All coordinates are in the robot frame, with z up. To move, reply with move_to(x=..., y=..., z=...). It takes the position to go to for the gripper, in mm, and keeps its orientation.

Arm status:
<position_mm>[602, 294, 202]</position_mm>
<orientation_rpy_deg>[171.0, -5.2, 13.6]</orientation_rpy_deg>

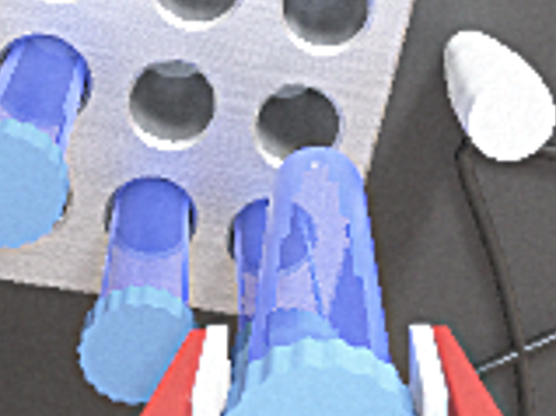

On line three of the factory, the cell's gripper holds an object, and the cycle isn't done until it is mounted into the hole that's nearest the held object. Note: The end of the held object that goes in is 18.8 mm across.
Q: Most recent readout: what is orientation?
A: [171.0, -5.2, 13.6]
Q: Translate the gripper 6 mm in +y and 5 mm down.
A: move_to(x=602, y=300, z=197)
